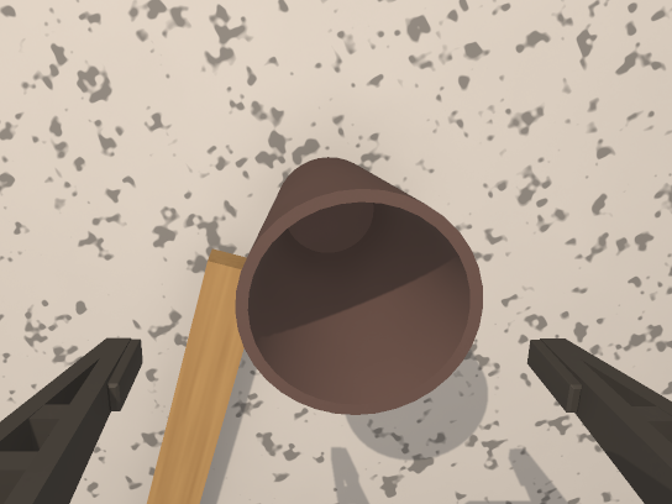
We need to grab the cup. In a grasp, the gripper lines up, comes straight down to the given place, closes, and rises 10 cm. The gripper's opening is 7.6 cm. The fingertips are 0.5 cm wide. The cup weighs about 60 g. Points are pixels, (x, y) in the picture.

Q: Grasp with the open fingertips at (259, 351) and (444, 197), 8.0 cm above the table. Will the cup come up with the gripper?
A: Yes.
